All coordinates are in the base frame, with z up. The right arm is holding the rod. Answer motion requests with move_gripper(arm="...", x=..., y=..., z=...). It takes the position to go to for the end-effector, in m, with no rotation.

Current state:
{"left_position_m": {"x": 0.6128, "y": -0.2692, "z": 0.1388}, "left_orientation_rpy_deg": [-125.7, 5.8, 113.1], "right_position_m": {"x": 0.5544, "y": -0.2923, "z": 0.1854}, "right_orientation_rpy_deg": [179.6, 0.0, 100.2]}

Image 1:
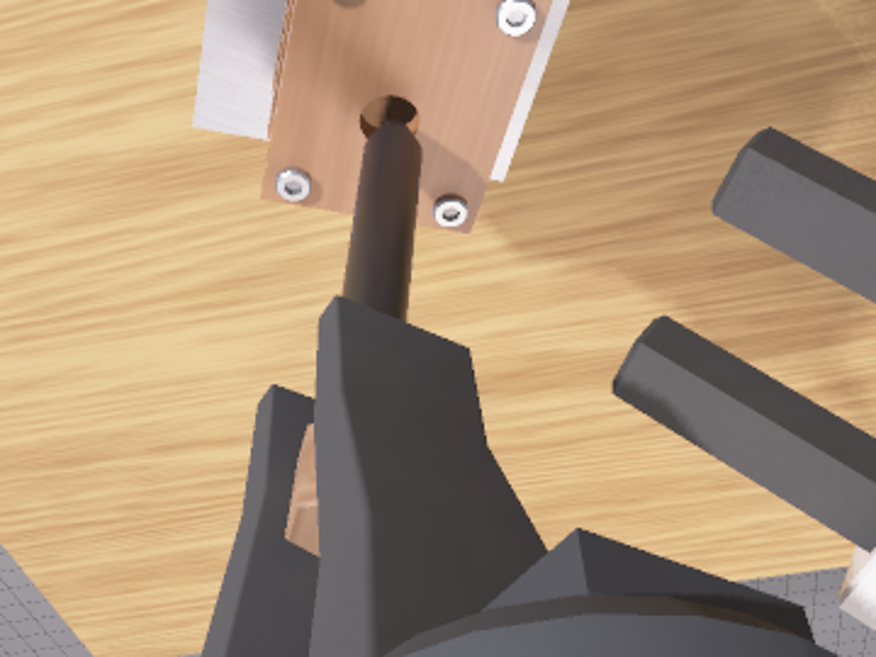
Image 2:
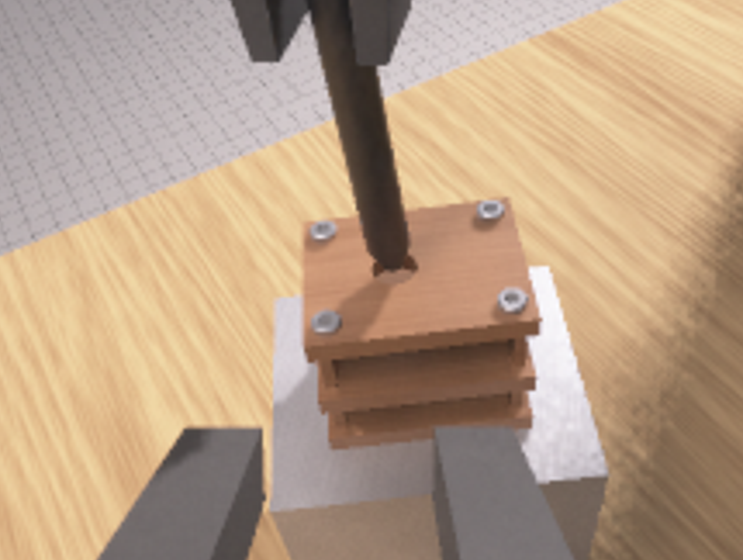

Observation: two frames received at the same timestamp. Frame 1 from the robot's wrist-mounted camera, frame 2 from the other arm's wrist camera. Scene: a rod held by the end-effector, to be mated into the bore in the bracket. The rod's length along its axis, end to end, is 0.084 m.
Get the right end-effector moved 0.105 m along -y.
move_gripper(arm="right", x=0.5544, y=-0.3973, z=0.1854)
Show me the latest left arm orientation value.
[-125.7, 5.8, 113.1]
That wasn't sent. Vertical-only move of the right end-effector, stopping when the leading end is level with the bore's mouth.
move_gripper(arm="right", x=0.5544, y=-0.2923, z=0.1833)
